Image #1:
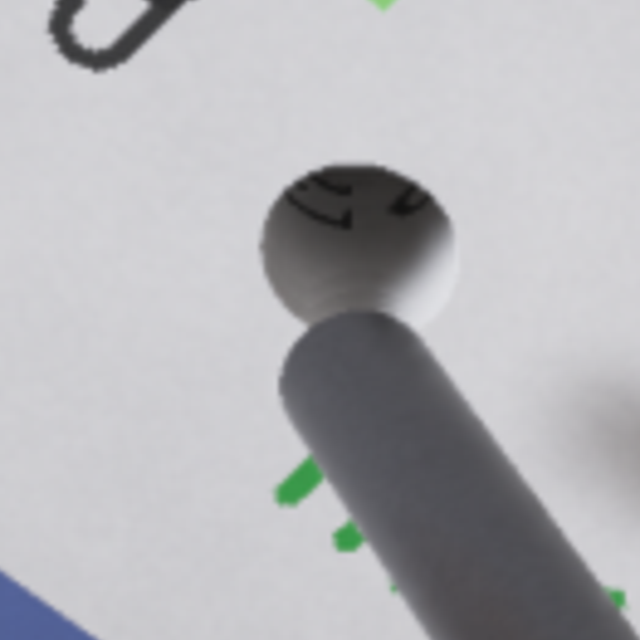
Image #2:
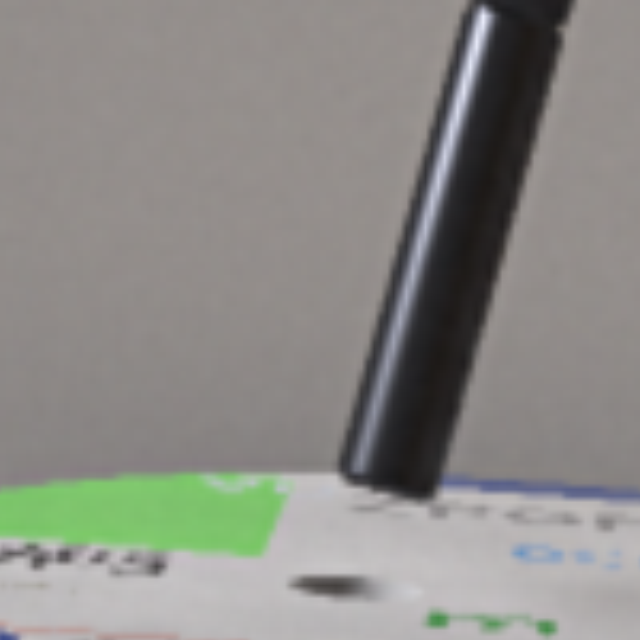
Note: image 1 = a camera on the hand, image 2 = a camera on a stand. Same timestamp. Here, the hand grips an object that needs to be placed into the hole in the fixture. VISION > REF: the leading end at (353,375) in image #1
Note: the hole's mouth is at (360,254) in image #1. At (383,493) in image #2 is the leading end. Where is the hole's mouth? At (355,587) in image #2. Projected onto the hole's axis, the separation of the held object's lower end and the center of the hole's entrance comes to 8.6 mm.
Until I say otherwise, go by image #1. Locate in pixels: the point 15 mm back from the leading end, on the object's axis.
(436,497)
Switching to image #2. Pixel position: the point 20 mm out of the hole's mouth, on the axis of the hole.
(372,351)
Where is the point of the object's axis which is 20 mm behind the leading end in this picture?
(448,261)
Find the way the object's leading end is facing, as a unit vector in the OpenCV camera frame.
[-0.26, 0.96, -0.05]
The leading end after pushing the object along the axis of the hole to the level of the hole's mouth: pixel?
(376,595)
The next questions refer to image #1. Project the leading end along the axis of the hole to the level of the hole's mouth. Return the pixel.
(350,310)
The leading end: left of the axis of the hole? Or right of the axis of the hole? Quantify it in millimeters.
1 mm left
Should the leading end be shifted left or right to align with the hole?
right
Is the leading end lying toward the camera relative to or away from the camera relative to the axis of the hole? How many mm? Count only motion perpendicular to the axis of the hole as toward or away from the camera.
3 mm away
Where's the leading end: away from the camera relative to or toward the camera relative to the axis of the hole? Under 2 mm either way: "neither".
away
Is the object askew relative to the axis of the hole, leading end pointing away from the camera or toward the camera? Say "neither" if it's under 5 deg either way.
neither
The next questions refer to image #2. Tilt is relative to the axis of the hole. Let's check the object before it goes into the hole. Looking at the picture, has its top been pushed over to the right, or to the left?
Right
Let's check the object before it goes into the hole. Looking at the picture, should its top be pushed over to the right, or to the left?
Left
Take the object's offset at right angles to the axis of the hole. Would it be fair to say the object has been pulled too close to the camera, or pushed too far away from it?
pulled
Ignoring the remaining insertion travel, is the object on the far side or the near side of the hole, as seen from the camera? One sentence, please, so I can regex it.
It is on the near side.
